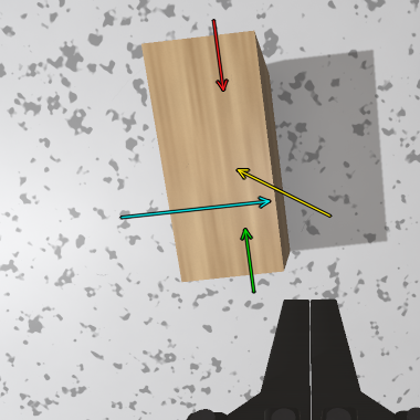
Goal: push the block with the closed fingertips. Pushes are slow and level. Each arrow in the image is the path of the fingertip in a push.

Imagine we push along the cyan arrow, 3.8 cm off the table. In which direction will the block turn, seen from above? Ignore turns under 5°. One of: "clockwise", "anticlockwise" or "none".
anticlockwise
